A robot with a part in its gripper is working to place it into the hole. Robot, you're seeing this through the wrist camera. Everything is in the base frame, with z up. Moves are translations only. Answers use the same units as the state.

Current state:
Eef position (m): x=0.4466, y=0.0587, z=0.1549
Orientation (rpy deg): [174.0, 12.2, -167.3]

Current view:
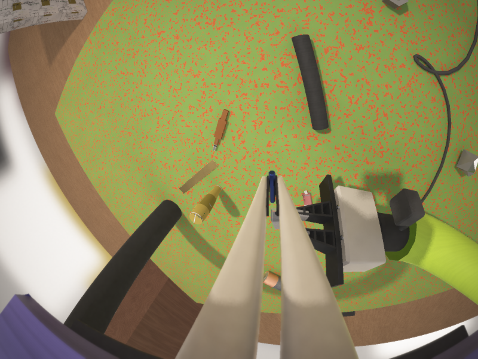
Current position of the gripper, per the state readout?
x=0.4466, y=0.0587, z=0.1549
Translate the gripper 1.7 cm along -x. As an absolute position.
x=0.4296, y=0.0587, z=0.1549
